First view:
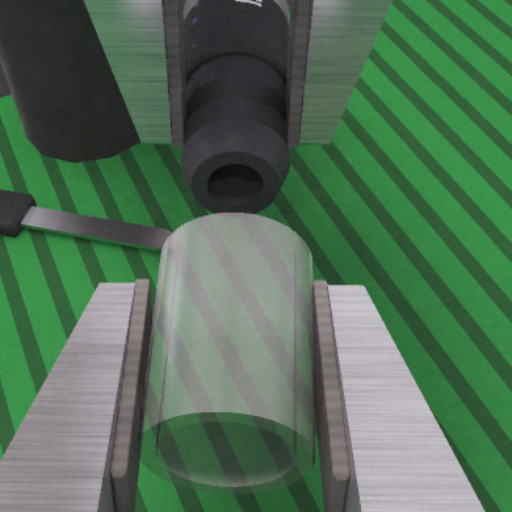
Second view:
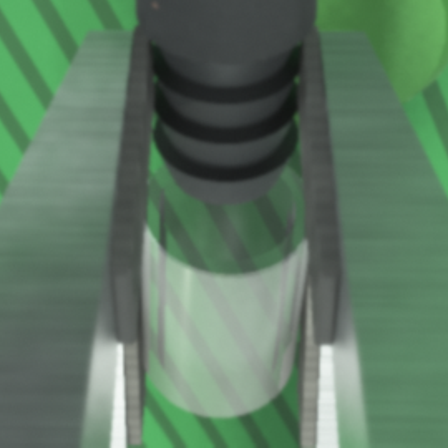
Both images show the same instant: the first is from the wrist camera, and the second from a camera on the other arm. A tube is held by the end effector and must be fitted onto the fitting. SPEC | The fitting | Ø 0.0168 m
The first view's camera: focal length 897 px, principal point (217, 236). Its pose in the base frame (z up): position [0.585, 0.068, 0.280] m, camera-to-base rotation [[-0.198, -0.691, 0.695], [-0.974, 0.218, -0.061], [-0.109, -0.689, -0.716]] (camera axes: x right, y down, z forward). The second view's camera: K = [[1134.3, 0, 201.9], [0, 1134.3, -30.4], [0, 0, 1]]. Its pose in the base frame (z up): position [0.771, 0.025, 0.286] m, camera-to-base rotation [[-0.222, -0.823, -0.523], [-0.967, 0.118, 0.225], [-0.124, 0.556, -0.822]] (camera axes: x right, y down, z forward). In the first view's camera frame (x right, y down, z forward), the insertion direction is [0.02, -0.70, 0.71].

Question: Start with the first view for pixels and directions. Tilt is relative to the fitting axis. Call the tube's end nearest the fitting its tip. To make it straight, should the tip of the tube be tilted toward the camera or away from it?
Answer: The tip should be tilted 5.1° away from the camera.

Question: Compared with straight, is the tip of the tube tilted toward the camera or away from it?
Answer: The tip is tilted 5.1° toward the camera.

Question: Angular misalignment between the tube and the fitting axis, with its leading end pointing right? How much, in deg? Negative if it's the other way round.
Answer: 2.4

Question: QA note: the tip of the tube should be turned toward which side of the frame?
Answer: Left

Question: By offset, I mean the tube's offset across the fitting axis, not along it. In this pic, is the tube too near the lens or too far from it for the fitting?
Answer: Too far

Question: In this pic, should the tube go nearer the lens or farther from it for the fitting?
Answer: Nearer
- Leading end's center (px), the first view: (236, 261)
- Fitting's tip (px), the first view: (235, 185)
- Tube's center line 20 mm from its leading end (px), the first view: (229, 382)
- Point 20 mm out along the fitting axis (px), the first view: (234, 285)
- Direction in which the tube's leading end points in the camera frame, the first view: [0.06, -0.76, 0.64]
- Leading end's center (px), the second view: (227, 205)
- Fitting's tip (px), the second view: (225, 165)
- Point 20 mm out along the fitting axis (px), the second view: (225, 283)
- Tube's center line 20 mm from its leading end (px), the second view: (221, 302)
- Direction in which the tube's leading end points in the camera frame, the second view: [0.03, -0.79, -0.61]
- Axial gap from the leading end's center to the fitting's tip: 11.1 mm
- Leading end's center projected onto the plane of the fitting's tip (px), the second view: (227, 138)
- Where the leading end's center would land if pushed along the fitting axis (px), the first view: (236, 208)
